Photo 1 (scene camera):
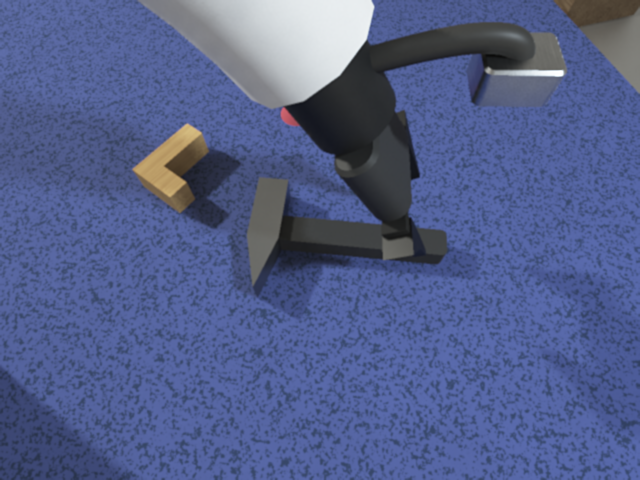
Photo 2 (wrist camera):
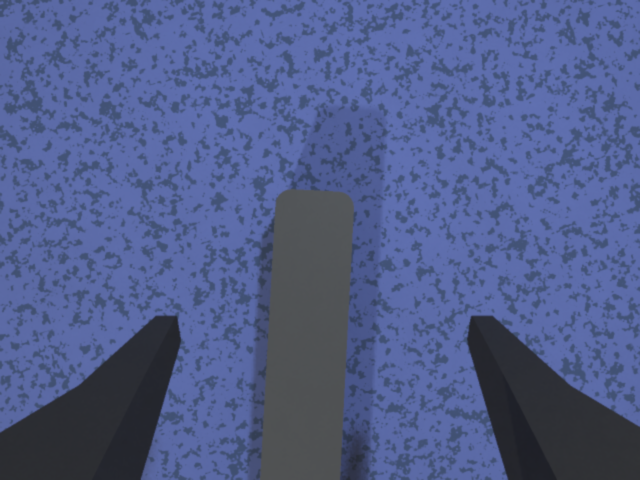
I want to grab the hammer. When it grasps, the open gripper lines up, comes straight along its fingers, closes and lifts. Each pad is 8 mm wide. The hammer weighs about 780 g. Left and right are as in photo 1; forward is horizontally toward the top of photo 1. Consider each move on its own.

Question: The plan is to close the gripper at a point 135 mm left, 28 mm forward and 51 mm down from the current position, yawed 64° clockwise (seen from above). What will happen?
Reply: It slips out of the fingers as they lift.

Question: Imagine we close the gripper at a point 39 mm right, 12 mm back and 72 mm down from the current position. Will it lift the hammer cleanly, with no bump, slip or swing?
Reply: No

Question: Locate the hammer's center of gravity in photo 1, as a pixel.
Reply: (275, 227)

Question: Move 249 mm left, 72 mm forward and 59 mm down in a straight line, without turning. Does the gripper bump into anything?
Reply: Yes
